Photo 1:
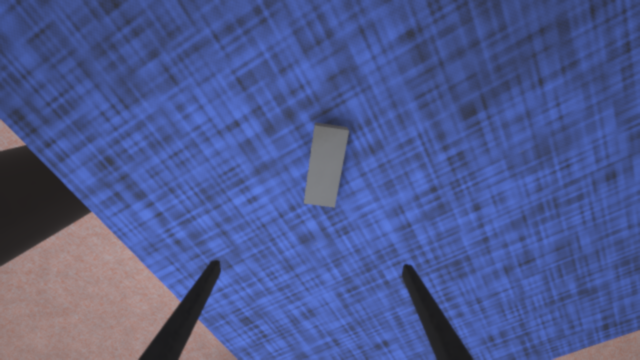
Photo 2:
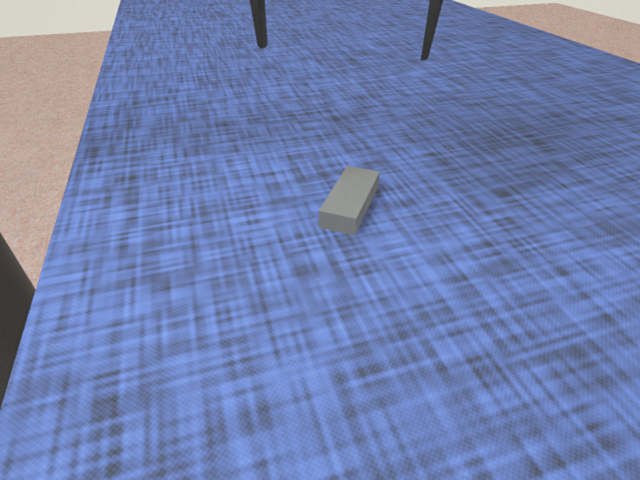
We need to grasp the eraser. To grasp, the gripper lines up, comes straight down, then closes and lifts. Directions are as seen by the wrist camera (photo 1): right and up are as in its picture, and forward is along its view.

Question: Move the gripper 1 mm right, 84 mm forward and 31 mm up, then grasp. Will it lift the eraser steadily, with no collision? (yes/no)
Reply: yes

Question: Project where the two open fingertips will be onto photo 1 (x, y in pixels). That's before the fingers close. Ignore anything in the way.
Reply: (266, 183) and (367, 186)
